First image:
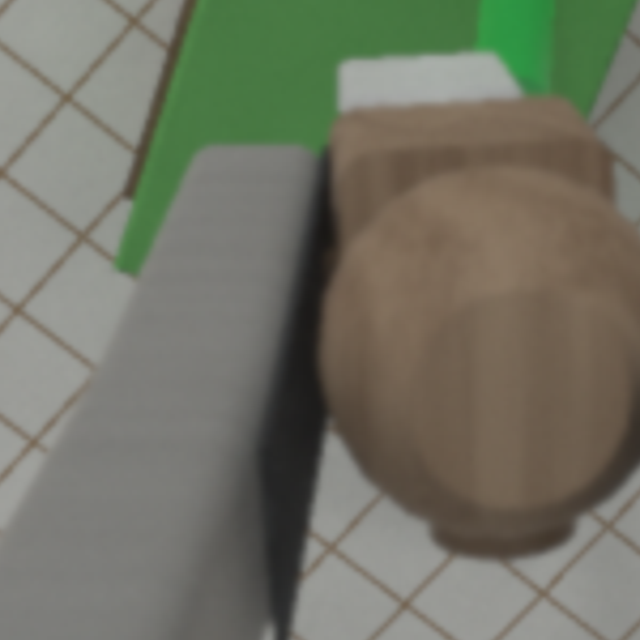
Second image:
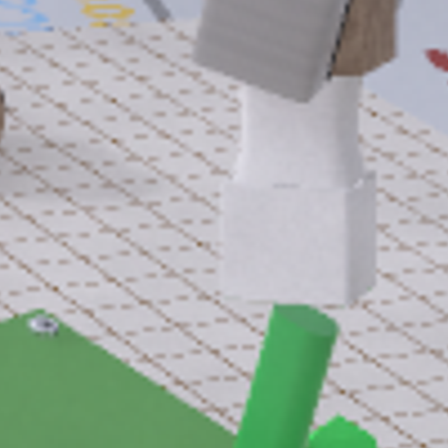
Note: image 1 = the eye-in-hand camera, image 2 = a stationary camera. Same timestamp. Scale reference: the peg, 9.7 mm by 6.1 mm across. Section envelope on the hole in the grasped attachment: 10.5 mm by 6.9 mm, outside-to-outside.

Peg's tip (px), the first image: [508, 122]
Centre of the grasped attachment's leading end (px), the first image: [423, 155]
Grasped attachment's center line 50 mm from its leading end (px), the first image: [494, 333]
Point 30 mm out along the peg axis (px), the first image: [493, 321]
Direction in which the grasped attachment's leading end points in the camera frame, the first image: [-0.17, -0.15, 0.97]
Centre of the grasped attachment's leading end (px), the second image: [298, 293]
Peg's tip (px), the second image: [306, 316]
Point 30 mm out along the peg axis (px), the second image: [363, 112]
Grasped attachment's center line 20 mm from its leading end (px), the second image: [300, 138]
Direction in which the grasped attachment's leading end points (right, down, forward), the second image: [-0.01, 1.00, 0.02]
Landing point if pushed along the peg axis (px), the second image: [286, 335]
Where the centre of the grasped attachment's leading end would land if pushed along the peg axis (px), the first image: [428, 119]

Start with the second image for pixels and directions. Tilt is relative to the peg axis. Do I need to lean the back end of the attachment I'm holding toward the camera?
Yes.

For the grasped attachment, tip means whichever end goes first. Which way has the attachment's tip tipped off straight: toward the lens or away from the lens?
Toward the lens, by 13°.

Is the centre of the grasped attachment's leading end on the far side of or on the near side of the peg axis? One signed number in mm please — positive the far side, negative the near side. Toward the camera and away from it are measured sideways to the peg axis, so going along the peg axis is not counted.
-7

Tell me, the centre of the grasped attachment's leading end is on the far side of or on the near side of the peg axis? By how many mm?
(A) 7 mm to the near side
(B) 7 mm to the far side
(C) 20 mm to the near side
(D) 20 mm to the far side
A

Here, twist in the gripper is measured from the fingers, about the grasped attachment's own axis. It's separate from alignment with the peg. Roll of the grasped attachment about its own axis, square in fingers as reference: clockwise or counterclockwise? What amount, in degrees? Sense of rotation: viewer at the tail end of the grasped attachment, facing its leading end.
Counterclockwise, 1 degree

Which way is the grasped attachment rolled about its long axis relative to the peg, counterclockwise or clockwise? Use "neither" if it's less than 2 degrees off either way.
Counterclockwise

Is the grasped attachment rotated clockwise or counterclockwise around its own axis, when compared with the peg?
Counterclockwise

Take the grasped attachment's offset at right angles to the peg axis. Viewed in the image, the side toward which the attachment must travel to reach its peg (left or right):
Right

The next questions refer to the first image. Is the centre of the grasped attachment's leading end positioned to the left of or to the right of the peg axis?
Left

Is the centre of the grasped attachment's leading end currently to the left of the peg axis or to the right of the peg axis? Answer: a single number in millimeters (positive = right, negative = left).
-7
